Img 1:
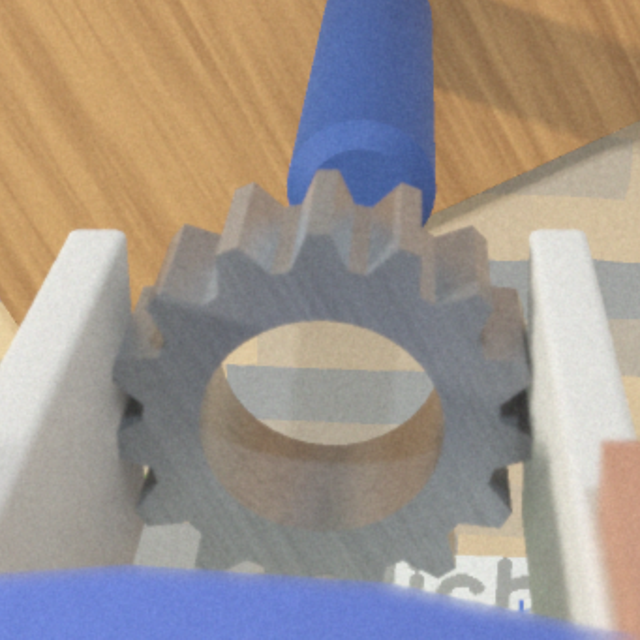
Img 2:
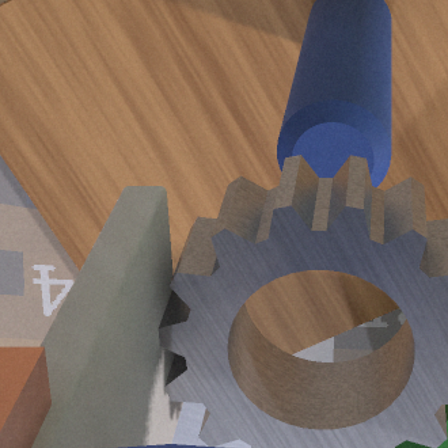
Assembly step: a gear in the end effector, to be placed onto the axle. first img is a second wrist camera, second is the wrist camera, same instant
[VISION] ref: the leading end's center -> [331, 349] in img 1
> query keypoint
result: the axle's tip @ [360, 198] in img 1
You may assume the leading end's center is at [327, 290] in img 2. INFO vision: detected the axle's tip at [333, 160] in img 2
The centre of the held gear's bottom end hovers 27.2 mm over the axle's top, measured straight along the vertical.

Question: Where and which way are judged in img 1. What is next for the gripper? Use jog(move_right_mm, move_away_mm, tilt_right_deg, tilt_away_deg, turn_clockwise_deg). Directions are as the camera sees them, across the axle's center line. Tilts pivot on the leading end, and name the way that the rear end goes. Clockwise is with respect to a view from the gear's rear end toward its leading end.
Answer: jog(1.0, 0.7, 0, 0, 0)
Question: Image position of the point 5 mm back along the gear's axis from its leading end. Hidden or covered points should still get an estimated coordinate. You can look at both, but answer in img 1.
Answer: [326, 388]
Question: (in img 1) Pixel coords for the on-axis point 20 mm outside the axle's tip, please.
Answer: [349, 309]
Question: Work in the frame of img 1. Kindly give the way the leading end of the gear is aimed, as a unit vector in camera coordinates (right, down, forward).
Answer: [0.00, -0.33, 0.94]
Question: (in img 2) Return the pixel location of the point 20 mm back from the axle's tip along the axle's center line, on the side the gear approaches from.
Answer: [322, 244]
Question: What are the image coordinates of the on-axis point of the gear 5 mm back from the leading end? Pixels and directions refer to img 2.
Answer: [324, 320]
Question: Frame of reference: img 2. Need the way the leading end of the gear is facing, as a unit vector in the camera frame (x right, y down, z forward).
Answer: [0.00, -0.33, 0.94]
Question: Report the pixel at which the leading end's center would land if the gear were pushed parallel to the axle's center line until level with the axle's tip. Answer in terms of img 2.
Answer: [341, 166]
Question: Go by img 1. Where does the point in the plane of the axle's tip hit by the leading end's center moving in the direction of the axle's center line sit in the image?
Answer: [349, 190]
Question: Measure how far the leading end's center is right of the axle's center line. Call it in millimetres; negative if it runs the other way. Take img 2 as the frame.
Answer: 1.0
